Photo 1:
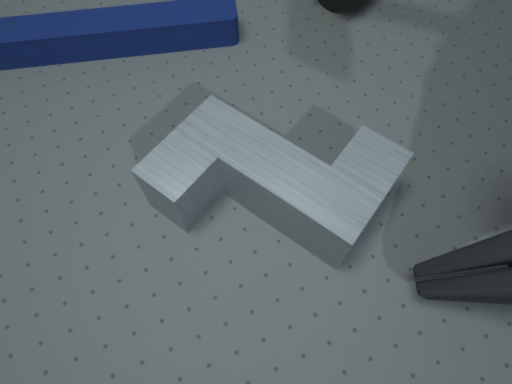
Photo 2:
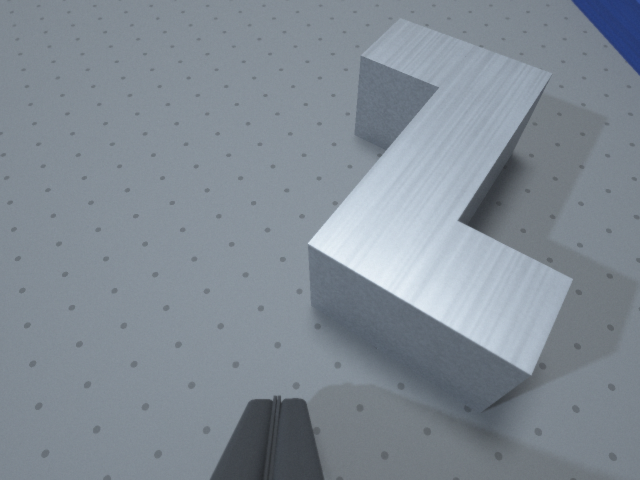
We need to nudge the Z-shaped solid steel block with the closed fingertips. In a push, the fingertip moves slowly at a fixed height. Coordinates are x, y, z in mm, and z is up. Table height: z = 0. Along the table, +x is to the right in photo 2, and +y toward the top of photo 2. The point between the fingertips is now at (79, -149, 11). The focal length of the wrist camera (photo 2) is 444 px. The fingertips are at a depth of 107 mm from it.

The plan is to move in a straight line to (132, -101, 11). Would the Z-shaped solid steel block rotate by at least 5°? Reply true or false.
true
